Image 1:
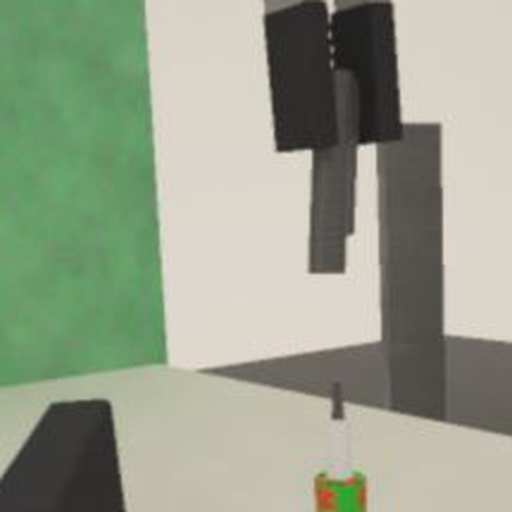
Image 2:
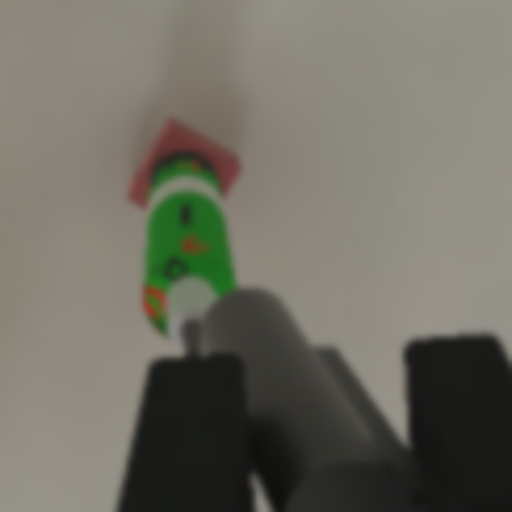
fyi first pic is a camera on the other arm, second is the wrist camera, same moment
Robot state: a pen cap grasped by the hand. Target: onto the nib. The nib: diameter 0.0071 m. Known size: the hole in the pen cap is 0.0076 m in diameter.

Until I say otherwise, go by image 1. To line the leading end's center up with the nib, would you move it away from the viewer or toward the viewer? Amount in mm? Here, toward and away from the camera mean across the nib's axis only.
Toward, 12.2 mm

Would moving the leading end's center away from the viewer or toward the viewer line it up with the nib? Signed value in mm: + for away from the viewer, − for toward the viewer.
-12.2

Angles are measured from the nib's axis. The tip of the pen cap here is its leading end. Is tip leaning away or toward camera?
toward

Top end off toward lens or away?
away

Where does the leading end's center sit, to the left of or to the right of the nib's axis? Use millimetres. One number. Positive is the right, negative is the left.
-1.7

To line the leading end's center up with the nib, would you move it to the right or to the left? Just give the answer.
Right

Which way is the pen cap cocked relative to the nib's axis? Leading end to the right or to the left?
Left
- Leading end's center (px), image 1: [326, 273]
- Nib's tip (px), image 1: [336, 380]
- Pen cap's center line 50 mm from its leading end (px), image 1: [333, 81]
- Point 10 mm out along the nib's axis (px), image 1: [335, 342]
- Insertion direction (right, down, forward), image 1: [0.05, 0.98, 0.17]
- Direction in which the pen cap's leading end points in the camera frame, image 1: [-0.03, 0.99, 0.12]
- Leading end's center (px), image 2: [246, 331]
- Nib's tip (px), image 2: [193, 355]
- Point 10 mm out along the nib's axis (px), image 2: [195, 380]
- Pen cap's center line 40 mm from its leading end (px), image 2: [318, 465]
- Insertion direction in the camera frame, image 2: [-0.03, -0.29, 0.96]
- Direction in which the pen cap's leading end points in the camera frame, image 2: [-0.13, -0.28, 0.95]
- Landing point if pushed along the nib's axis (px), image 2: [235, 269]
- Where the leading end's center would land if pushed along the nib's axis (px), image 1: [330, 372]
